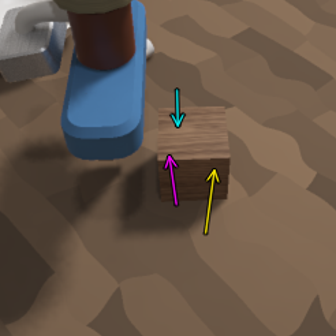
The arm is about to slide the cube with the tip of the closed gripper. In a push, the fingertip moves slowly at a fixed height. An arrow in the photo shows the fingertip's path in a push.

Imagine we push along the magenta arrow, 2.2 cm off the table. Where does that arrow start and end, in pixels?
From [176, 204] to [169, 156]

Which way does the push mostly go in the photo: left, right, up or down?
up

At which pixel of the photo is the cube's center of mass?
[193, 154]

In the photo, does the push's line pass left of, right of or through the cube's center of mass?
Left of it

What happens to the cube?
It slides, and turns clockwise by about 40° (seen from above).
